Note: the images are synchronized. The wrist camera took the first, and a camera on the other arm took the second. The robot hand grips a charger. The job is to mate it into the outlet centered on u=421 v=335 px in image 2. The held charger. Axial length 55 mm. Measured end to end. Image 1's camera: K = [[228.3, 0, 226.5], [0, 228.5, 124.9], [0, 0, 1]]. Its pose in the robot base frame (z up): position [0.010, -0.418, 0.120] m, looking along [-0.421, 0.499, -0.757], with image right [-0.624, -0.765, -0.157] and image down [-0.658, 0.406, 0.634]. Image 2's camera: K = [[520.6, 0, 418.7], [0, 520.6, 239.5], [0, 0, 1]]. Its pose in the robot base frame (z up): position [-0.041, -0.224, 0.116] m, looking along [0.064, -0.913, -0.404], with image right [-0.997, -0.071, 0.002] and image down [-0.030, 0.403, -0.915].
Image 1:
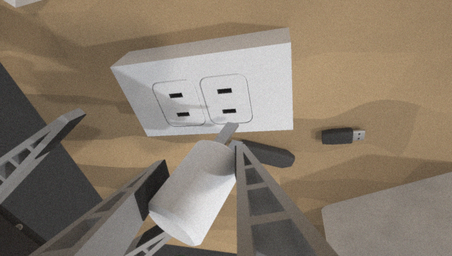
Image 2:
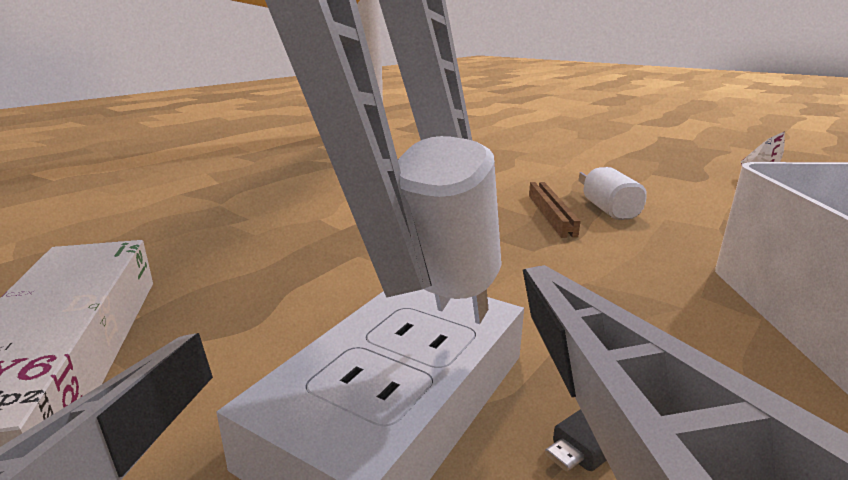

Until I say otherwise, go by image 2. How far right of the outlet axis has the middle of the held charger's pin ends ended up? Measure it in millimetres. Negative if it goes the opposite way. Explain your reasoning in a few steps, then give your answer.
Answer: Tip at x=463, y=310, outlet at x=421, y=335
Gap along the axis ≈ 11.0 mm
Pushed straight in, it lands at x=461, y=340
Its miss has a component of 40.9 px right
Scale that way ≈ 3.17 px/mm
Offset = 40.9 / 3.17 = 12.9 mm
Final answer: 12.9
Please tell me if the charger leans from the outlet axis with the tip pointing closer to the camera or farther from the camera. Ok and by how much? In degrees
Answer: farther, 18 degrees
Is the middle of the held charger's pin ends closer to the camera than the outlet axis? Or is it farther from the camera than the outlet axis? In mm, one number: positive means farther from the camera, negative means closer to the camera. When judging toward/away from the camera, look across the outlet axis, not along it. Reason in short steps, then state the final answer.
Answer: Image 2: tip at x=463, y=310, outlet at x=421, y=335
Image 1: tip at x=235, y=132, outlet at x=226, y=101
Let g be the gap along the axis, d the offset away from image 2's camera, and s the offset to the right in image 2
s ≈ 12.9 mm
In image 2 it looks 7.4 mm out along the axis: 0.83 g + 0.56 d - 0.03 s = 7.4
In image 1 it looks 14.2 mm out along the axis: 0.57 g - 0.66 d + 0.49 s = 14.2
Solving: g = 11.0 mm, d = -2.4 mm
Final answer: -2.4
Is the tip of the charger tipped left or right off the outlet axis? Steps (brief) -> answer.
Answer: Tip at x=463, y=310
50 mm back along its center line: x=443, y=175
If it were straight, that would be at x=469, y=148
The difference has a component of 27.4 px left
At about 3.95 px/mm, that's 27.4 / 3.95 = 6.9 mm
Its rear end leans asin(6.9 / 50) = 8° that way, so its tip points right
Final answer: right
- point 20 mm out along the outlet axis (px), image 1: x=220, y=125
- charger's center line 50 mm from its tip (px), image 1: x=178, y=217
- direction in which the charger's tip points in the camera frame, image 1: [0.47, -0.63, 0.62]
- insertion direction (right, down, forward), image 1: [0.16, -0.63, 0.76]
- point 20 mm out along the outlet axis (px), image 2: x=421, y=279
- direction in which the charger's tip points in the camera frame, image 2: [0.15, 0.74, 0.65]
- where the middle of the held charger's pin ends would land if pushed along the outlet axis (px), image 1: x=238, y=119
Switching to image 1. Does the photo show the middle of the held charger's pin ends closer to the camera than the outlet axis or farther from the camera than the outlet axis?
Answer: farther
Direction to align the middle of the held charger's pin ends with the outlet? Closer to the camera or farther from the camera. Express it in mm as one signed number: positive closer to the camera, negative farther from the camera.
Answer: 10.2
